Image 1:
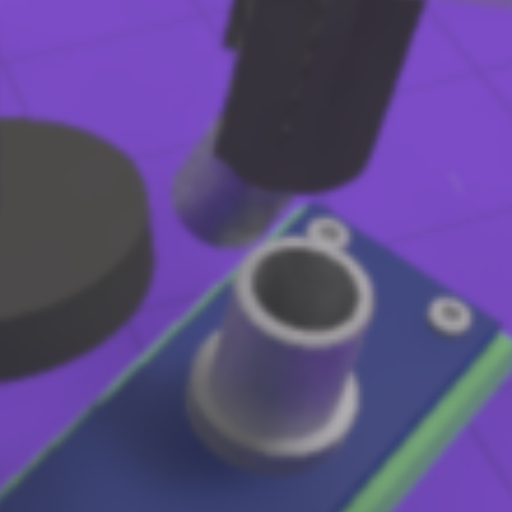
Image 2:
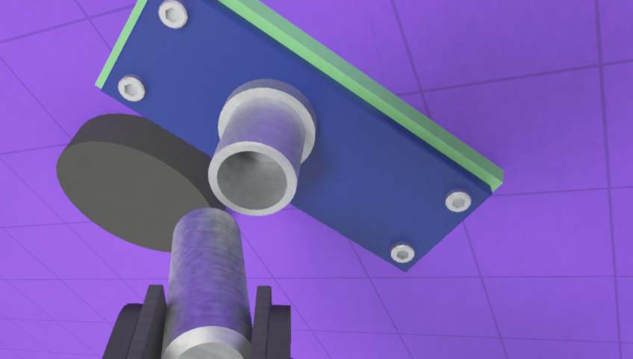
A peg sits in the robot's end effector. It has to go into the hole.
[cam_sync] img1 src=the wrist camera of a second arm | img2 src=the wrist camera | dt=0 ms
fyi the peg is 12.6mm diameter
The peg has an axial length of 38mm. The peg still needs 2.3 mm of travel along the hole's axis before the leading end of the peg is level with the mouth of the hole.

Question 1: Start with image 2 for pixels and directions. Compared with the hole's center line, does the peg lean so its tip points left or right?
Left
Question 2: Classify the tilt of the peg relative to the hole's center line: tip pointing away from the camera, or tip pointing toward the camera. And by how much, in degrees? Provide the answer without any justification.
14.7 degrees away
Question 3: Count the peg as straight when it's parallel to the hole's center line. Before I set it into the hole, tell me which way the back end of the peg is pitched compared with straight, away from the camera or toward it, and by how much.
Toward the camera by 14.7°
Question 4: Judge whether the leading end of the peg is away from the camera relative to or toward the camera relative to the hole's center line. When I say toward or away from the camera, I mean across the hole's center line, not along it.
Away
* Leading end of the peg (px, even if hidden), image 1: x=217, y=205
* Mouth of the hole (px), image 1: x=305, y=288
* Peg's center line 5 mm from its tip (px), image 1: x=232, y=187
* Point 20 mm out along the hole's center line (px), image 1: x=343, y=170
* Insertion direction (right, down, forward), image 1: [-0.21, 0.72, 0.67]
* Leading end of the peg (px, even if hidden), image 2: x=207, y=234
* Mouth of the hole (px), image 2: x=251, y=181
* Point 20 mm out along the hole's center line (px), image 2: x=230, y=254
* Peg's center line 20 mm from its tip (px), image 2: x=208, y=294
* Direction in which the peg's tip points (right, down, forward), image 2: [-0.17, -0.39, 0.91]
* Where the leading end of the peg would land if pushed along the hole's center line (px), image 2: x=210, y=226
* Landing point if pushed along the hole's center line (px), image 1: x=214, y=218
